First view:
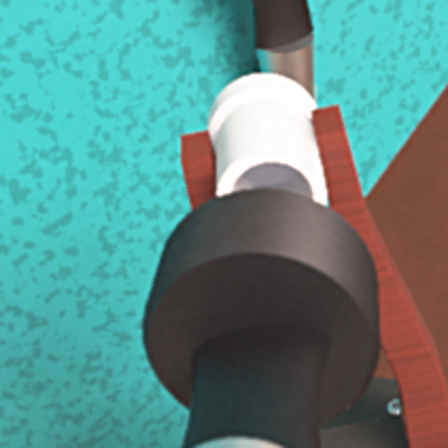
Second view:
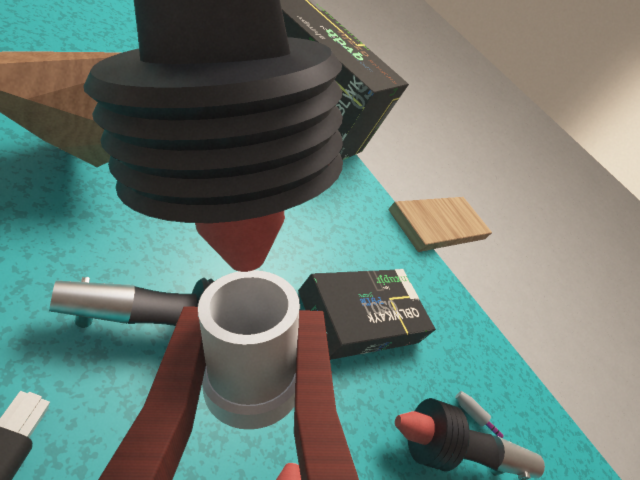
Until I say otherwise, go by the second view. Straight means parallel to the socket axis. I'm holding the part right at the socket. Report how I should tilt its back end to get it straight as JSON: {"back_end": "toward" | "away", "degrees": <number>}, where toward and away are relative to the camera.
{"back_end": "toward", "degrees": 6}

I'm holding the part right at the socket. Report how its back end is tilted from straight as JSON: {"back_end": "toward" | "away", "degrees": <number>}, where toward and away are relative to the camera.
{"back_end": "away", "degrees": 6}

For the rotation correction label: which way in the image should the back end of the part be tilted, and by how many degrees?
Right, 5°

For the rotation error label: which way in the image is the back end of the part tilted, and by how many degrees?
Left, 5°

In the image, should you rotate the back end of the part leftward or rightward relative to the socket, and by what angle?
Rightward, 5°
